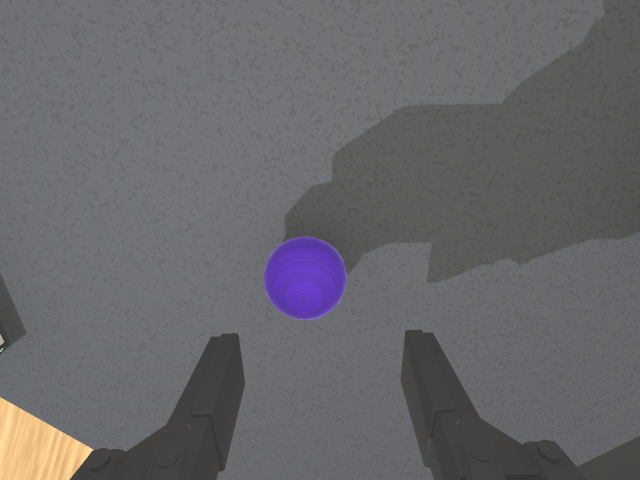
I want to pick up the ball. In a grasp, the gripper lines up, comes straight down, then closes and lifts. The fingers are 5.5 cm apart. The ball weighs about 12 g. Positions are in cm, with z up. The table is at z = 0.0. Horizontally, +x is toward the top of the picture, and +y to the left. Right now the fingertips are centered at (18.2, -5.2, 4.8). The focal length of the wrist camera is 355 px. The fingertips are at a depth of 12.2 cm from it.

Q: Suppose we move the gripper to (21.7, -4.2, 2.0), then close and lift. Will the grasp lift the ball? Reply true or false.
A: false

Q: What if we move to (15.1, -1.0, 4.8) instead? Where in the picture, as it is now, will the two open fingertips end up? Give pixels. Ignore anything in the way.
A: (137, 422) and (283, 419)

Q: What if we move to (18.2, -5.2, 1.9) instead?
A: (255, 309) and (387, 307)

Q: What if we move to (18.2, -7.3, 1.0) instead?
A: (307, 298) and (432, 295)

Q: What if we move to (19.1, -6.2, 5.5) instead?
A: (267, 353) and (443, 349)

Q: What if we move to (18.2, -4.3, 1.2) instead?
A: (237, 301) and (363, 299)
